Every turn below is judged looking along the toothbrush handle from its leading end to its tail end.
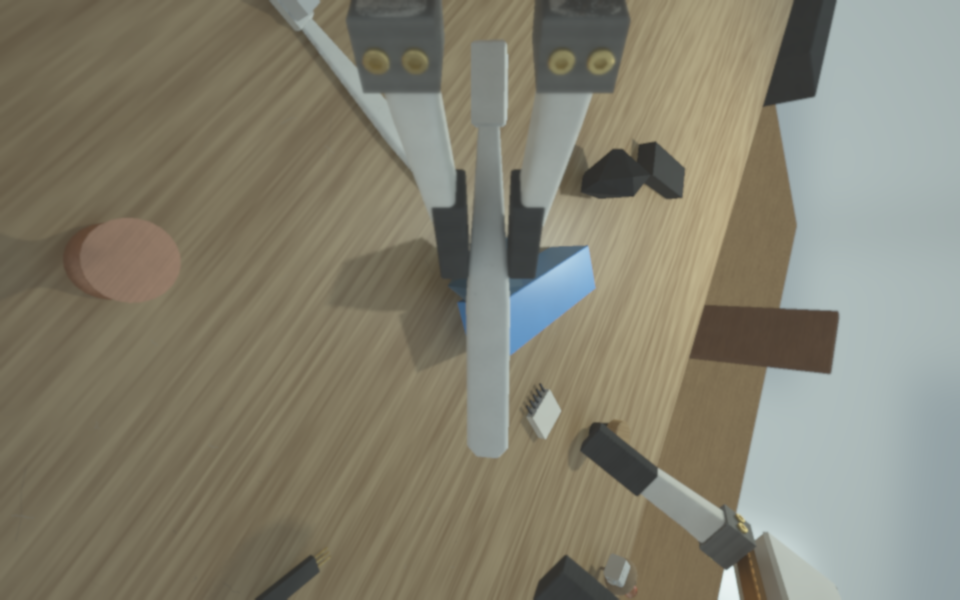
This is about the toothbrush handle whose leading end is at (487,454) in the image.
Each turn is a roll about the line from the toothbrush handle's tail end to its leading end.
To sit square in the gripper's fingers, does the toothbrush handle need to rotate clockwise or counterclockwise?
Clockwise
